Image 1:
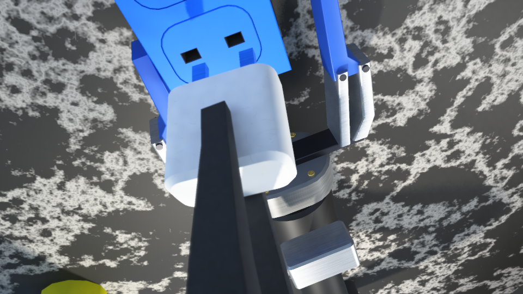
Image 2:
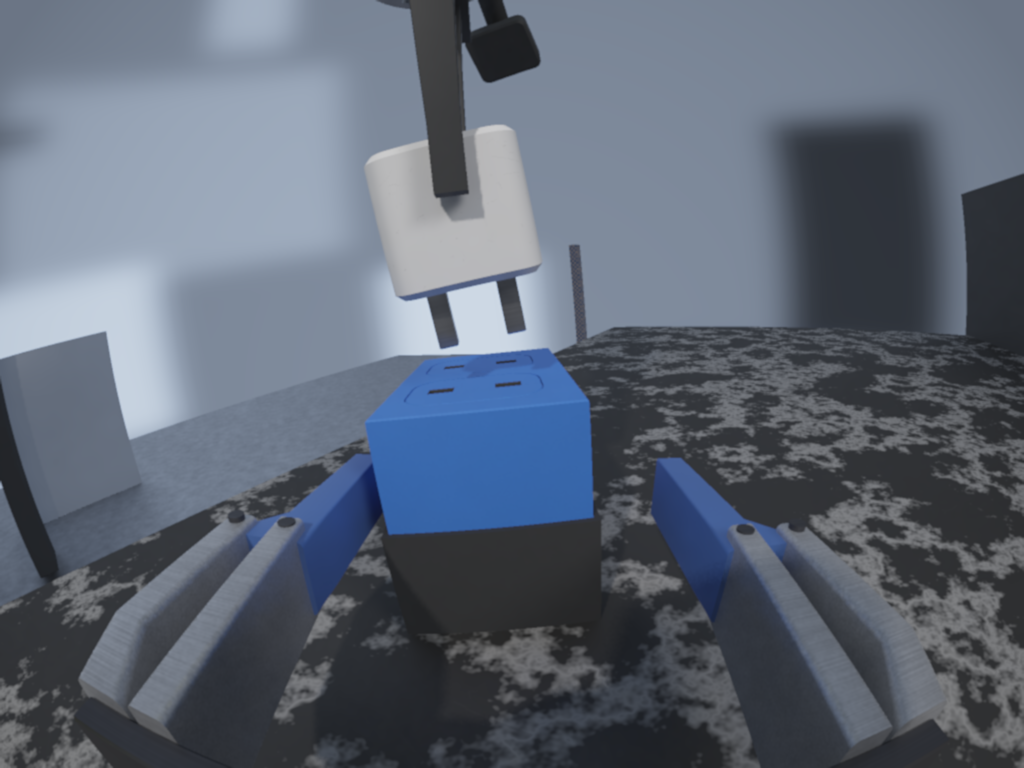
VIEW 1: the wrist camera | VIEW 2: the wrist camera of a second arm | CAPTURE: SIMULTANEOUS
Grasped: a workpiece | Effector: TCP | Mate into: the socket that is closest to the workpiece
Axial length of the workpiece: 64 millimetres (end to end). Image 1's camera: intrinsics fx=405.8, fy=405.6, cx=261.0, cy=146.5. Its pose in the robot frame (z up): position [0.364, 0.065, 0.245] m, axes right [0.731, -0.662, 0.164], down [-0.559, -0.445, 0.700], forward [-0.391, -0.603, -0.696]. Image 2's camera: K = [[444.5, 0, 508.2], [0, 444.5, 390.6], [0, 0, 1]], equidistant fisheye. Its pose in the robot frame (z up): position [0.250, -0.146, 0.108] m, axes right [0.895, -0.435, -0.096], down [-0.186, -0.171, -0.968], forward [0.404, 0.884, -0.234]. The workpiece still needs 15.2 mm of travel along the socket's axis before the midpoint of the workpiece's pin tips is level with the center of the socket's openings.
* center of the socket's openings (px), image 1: [212, 47]
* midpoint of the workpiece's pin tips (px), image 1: [223, 59]
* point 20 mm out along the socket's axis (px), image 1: [216, 72]
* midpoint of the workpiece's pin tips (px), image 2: [483, 339]
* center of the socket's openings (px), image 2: [474, 387]
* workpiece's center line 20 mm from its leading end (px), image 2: [469, 278]
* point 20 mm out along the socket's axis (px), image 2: [467, 326]
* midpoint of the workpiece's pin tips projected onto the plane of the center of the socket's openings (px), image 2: [488, 385]
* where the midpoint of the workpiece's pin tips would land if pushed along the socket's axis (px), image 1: [220, 41]
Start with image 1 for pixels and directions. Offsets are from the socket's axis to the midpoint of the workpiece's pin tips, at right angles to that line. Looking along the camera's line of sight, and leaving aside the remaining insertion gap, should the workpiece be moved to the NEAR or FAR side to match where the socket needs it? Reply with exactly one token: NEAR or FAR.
FAR
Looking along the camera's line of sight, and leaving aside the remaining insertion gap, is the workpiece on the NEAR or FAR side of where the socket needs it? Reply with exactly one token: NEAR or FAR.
NEAR
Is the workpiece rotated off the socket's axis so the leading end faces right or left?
right
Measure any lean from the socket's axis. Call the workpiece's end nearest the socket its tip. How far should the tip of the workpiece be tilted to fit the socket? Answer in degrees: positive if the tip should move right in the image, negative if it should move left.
-4°
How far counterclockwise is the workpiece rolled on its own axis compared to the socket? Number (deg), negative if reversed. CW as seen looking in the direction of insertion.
1
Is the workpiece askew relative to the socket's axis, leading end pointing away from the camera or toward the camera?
toward
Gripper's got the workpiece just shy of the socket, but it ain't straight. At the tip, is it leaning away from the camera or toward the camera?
Toward
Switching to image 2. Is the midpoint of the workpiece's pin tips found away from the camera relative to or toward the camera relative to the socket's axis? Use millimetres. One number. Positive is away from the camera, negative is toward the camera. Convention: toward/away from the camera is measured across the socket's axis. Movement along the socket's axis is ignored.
1.4
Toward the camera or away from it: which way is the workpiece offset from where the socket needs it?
Away
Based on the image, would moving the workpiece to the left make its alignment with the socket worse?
No
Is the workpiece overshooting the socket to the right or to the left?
right
